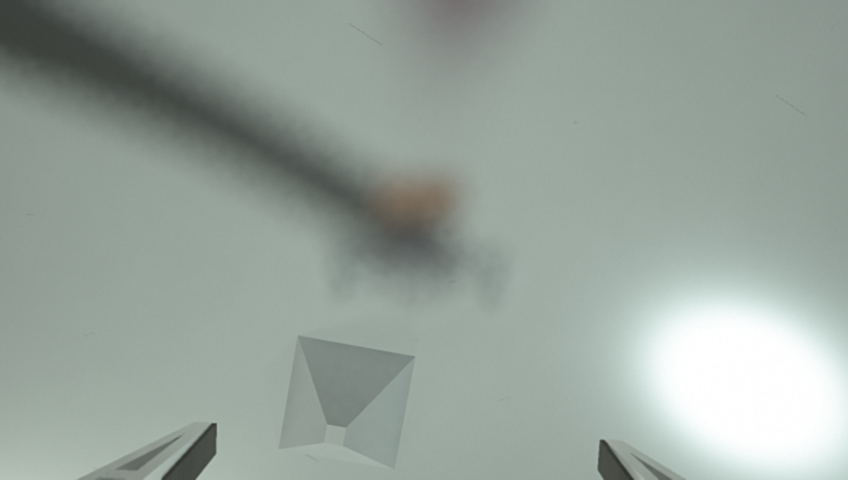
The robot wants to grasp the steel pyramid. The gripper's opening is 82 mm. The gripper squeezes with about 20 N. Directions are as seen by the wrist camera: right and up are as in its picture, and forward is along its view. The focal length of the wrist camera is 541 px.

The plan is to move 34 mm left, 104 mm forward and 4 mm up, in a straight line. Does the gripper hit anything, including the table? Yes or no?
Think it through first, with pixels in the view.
Path of the gripper's tip: (408, 446) to (331, 340)
Height above the table: 93 mm to -10 mm
After 99 mm, a finger hits the table at (441, 342).
Answer: Yes

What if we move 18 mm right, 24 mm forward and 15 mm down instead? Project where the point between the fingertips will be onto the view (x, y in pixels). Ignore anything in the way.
(479, 468)

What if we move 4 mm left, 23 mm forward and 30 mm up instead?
(396, 295)

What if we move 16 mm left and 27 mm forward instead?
(350, 407)
